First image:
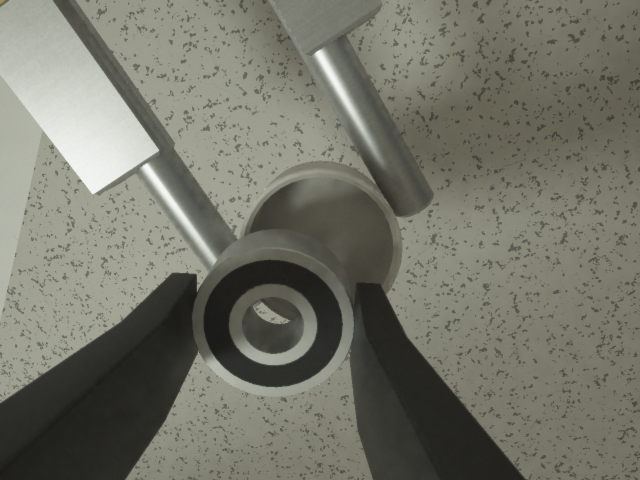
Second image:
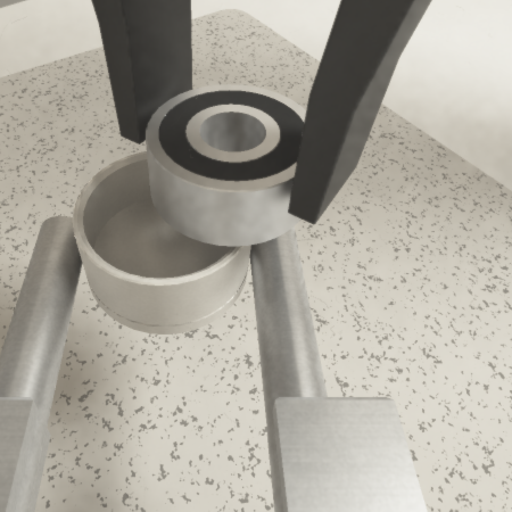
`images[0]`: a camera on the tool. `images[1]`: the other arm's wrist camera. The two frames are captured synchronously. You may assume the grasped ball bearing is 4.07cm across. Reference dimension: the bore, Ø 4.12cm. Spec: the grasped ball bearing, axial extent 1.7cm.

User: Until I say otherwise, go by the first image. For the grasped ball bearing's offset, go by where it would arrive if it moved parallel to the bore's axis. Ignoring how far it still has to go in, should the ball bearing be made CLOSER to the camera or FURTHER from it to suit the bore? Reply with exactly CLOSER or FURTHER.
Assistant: CLOSER
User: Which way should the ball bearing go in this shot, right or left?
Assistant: It should go right.
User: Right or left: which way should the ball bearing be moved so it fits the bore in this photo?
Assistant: right
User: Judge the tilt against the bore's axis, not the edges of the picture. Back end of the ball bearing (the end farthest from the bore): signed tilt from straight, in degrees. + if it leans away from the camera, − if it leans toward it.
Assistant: 2°
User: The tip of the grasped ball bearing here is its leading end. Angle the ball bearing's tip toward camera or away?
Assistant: away
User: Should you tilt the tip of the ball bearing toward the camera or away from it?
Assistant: away
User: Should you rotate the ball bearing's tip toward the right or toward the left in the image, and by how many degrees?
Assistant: Toward the right, 2°
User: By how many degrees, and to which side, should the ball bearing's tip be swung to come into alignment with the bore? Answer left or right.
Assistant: 2 degrees, right
